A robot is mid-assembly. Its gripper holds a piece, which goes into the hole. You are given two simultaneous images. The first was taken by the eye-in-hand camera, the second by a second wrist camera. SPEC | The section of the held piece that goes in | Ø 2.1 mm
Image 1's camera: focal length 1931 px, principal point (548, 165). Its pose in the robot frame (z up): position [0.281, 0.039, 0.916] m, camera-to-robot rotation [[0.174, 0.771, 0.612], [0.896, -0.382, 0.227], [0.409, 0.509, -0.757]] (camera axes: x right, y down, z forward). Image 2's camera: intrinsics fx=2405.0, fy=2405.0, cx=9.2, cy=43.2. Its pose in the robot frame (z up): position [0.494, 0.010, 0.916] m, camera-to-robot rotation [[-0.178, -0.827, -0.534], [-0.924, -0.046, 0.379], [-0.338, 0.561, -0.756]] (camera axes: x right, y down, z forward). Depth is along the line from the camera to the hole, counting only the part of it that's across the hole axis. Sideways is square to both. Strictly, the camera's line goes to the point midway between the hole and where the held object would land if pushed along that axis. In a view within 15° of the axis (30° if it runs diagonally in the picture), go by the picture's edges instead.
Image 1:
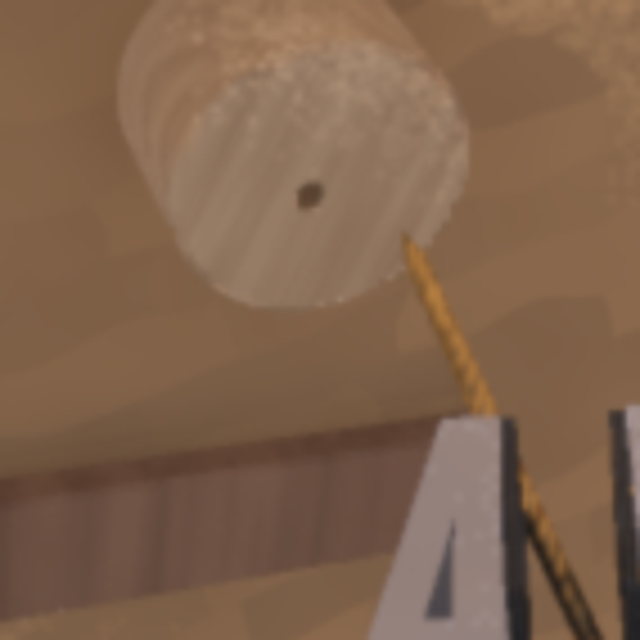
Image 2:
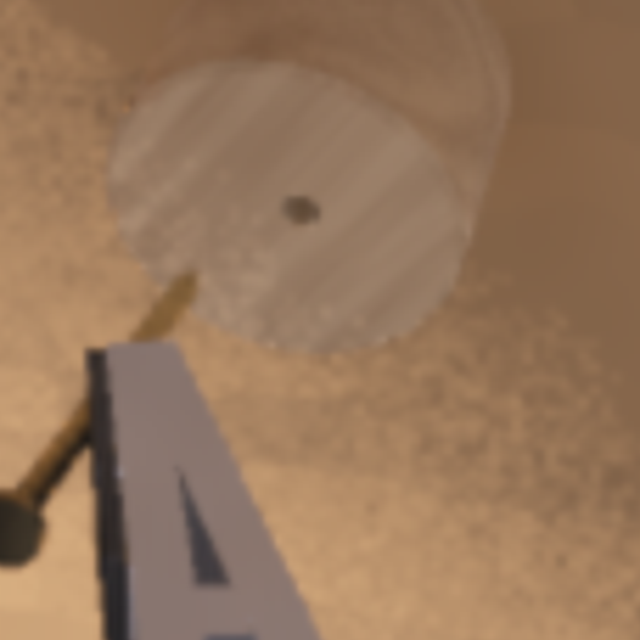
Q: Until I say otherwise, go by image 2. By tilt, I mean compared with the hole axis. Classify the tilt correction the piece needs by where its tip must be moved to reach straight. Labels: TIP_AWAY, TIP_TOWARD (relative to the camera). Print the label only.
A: TIP_TOWARD
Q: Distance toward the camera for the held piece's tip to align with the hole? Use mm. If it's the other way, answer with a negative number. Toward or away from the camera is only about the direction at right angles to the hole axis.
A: 2
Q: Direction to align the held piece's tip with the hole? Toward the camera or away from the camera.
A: Toward
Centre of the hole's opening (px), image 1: (310, 197)
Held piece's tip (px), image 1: (402, 231)
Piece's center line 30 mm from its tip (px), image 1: (538, 529)
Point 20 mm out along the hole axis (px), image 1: (388, 327)
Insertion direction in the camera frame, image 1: [-0.41, -0.51, 0.76]
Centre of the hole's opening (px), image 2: (300, 211)
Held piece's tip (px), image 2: (197, 271)
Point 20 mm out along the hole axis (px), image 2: (227, 391)
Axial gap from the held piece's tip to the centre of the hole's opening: 9 mm
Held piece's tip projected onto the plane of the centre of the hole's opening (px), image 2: (229, 199)
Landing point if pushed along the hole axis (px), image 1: (368, 180)
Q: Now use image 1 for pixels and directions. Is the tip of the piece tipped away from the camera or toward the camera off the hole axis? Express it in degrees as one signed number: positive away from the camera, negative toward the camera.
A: -18.3
